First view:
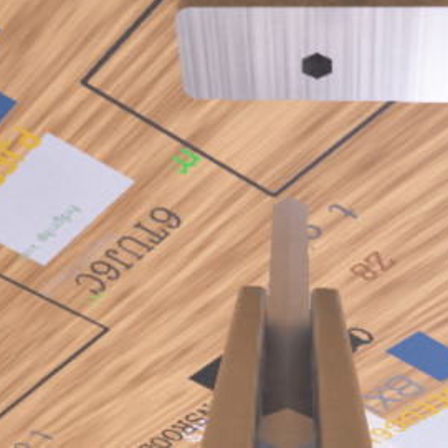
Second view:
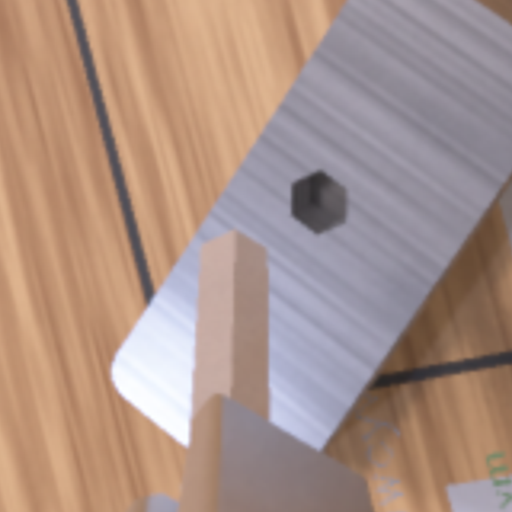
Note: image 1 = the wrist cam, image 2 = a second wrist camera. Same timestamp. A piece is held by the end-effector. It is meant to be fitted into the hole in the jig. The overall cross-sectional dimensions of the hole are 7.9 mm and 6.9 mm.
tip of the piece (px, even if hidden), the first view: (290, 213)
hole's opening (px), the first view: (316, 66)
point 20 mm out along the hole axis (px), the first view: (315, 129)
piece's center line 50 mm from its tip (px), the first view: (287, 392)
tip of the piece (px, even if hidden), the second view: (233, 262)
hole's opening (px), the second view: (318, 202)
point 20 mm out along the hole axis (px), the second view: (270, 238)
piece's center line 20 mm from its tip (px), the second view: (230, 372)
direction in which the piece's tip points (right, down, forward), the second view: [0.05, -0.25, 0.97]
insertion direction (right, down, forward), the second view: [0.35, -0.02, 0.94]
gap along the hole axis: 43.4 mm
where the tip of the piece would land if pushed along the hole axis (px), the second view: (346, 180)
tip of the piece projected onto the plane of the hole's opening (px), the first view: (297, 61)

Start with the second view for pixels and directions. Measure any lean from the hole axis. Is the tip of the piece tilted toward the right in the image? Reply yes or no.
no

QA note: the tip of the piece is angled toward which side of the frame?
Left

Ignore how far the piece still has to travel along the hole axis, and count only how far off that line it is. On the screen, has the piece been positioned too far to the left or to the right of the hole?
It has been positioned too far to the right.

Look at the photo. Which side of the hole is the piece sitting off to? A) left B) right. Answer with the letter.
B

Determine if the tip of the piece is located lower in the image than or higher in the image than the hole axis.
higher

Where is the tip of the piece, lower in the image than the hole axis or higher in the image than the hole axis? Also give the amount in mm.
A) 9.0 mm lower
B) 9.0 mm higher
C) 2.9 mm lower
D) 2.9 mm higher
D

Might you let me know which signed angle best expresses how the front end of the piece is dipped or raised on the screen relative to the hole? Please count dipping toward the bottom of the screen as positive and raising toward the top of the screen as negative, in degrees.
-13.5°

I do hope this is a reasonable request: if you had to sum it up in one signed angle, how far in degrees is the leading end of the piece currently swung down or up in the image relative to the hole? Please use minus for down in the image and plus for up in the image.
+13.5°
